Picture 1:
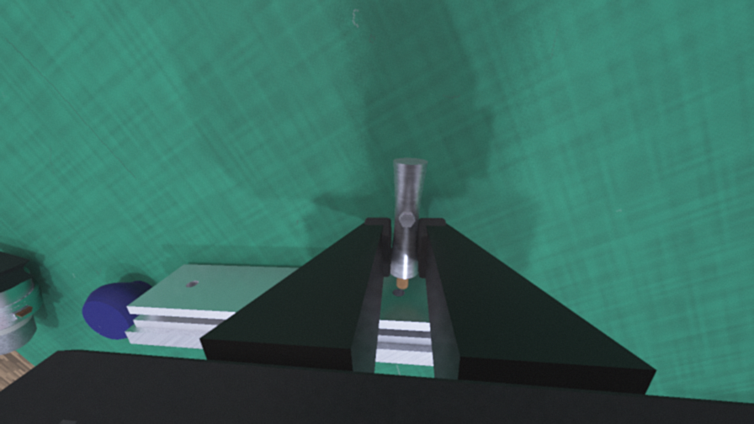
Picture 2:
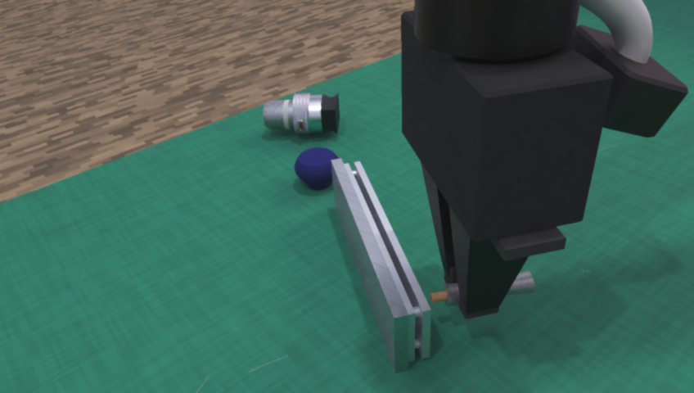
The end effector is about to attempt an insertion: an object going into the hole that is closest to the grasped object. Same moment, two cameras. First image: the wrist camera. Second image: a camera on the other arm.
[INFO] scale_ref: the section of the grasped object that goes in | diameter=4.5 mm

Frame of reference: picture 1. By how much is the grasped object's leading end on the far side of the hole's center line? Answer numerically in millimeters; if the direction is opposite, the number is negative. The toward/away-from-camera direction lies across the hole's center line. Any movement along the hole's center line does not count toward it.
-4.1

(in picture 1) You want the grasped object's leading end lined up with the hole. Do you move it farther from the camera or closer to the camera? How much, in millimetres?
Farther, 4.1 mm

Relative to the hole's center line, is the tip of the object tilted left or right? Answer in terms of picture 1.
Left
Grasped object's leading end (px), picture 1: [402, 285]
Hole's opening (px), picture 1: [398, 292]
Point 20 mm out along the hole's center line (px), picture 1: [398, 251]
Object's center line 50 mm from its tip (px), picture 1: [410, 162]
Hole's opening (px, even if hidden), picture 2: [416, 304]
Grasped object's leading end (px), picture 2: [431, 298]
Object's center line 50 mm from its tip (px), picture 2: [528, 281]
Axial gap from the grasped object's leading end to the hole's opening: 6.8 mm
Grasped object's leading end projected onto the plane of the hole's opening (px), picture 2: [417, 300]
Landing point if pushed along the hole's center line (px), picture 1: [402, 299]
